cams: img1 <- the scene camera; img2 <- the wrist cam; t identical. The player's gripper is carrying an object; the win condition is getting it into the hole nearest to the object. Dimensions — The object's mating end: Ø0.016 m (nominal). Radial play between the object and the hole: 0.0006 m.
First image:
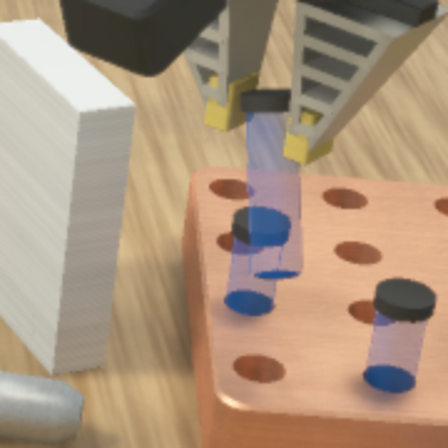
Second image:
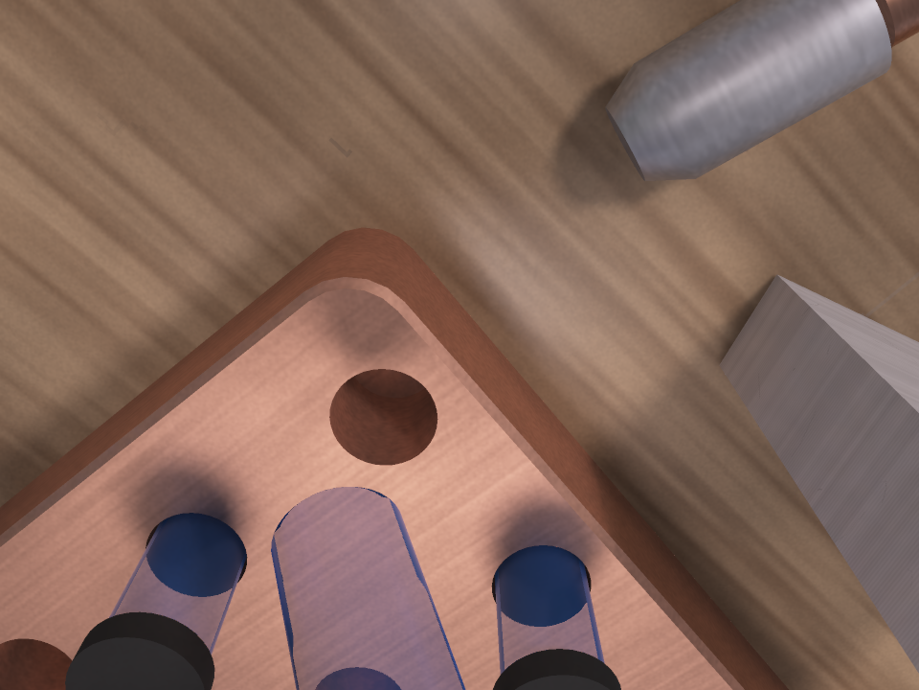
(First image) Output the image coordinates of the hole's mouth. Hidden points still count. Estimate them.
(259, 368)
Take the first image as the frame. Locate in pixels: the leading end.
(276, 275)
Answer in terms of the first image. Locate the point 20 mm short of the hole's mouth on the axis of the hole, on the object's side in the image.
(268, 314)
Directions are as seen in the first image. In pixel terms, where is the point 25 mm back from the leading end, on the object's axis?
(274, 194)
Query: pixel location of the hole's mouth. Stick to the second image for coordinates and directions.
(383, 418)
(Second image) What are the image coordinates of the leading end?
(337, 533)
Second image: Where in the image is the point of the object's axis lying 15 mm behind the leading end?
(363, 628)
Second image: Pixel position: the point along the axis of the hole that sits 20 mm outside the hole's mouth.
(372, 484)
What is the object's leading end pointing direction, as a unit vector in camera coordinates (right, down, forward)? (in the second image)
[-0.29, -0.50, 0.81]
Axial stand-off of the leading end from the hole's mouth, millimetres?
36.4 mm
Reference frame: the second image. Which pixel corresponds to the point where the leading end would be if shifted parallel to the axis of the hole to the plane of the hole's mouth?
(365, 400)
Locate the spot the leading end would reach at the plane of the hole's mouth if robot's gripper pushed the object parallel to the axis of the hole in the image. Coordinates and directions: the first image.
(260, 375)
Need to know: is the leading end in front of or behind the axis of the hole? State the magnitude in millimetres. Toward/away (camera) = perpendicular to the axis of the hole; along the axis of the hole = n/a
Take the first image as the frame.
4.1 mm in front
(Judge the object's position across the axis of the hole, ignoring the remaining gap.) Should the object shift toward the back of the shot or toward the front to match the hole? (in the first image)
Toward the back
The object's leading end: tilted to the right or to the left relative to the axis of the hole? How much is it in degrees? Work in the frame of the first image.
10 deg right
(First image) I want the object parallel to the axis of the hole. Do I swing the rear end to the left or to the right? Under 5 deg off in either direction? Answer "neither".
right
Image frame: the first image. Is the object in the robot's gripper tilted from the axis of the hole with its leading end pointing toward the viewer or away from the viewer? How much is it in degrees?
16 deg toward
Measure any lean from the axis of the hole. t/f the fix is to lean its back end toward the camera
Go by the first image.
true
